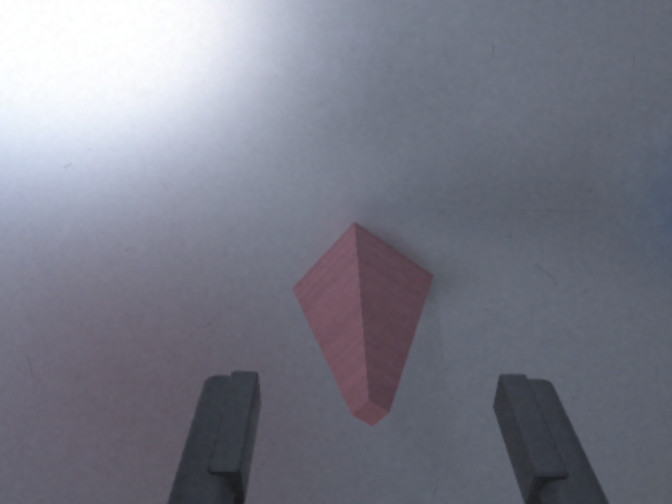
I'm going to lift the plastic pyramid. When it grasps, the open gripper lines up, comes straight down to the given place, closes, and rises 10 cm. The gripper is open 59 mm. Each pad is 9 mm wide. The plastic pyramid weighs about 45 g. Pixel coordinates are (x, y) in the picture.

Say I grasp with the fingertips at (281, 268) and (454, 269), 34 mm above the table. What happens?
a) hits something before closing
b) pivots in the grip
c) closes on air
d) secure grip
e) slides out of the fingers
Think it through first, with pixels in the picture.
Way in: clear.
Between the pads: nothing. They close 10 mm to the side of it.
Answer: c
